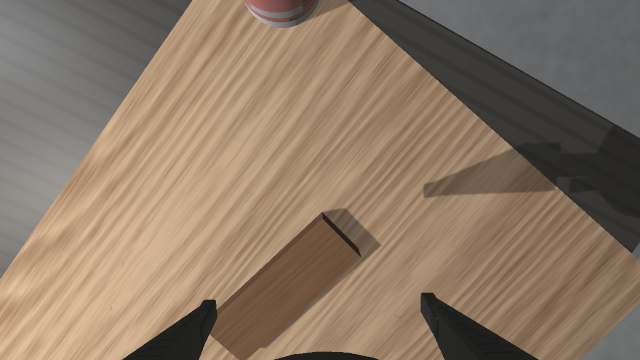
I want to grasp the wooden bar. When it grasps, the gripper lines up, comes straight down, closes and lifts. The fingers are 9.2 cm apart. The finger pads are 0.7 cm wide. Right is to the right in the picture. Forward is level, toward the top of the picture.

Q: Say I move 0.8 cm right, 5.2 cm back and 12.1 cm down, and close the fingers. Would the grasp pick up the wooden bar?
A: No

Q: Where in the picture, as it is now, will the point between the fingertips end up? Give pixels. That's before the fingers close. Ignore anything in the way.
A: [325, 282]

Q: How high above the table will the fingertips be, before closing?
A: 0.6 cm

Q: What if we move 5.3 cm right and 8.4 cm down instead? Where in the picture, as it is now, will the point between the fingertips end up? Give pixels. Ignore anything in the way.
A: [393, 238]
